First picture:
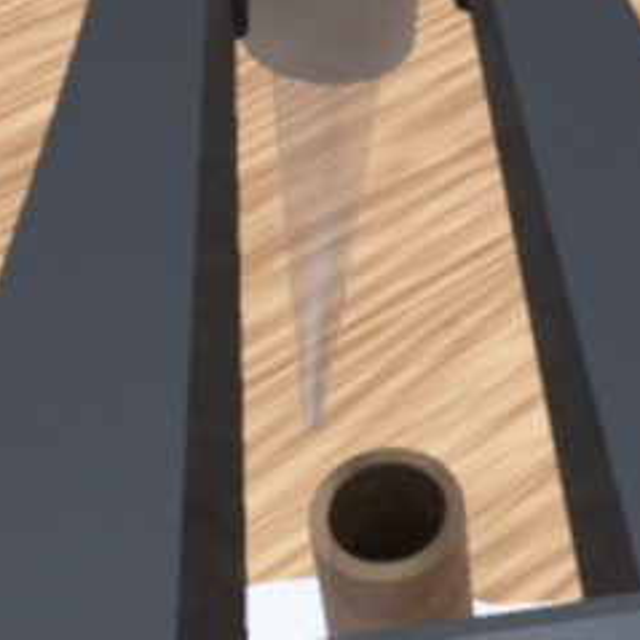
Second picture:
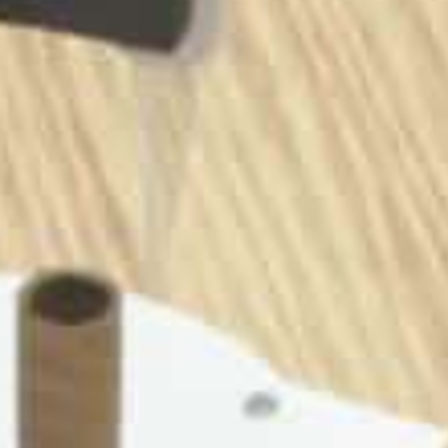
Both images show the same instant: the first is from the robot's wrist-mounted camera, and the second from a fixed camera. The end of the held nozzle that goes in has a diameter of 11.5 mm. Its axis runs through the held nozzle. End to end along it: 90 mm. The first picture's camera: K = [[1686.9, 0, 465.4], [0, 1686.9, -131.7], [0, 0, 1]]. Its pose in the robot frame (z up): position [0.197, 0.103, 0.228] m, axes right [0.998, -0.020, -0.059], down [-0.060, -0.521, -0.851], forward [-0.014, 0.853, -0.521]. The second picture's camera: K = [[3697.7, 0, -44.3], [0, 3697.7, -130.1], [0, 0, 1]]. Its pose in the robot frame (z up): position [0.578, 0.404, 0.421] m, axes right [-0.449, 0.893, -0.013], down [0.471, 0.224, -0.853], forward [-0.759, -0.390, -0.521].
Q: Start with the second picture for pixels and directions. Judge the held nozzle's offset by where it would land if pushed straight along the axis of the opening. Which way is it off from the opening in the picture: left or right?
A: Right

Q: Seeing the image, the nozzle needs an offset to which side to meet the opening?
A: The left

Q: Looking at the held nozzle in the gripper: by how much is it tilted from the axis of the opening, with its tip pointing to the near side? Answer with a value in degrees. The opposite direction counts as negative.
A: -9

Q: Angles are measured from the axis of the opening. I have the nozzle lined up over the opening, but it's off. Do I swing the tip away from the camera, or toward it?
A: Toward the camera.

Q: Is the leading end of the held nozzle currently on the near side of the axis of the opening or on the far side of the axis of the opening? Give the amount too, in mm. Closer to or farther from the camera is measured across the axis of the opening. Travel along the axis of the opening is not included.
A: 3 mm to the far side

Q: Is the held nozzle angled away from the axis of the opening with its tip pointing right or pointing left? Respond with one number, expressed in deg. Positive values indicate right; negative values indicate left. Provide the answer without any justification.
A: -1

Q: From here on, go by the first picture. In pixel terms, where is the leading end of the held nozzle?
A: (312, 421)

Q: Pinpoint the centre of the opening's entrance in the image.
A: (386, 511)

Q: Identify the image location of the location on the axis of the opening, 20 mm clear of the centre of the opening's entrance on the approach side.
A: (369, 378)

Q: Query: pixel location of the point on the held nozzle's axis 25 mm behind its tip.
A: (319, 241)

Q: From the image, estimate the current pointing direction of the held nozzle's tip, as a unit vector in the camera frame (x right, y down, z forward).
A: [-0.07, 0.89, 0.45]

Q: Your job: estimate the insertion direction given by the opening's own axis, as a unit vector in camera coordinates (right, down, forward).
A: [0.06, 0.85, 0.52]

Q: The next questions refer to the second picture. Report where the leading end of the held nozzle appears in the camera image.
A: (156, 276)

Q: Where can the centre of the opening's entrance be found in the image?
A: (69, 299)

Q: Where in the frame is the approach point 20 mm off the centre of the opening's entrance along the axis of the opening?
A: (70, 191)

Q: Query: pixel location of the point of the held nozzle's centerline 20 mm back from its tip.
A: (160, 181)

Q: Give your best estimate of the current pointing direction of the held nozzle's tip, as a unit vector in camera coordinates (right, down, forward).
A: [0.01, 0.76, 0.64]

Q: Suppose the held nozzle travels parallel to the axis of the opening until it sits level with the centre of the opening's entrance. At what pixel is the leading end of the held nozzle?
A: (156, 287)

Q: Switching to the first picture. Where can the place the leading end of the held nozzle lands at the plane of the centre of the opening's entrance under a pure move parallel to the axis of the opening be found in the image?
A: (314, 435)
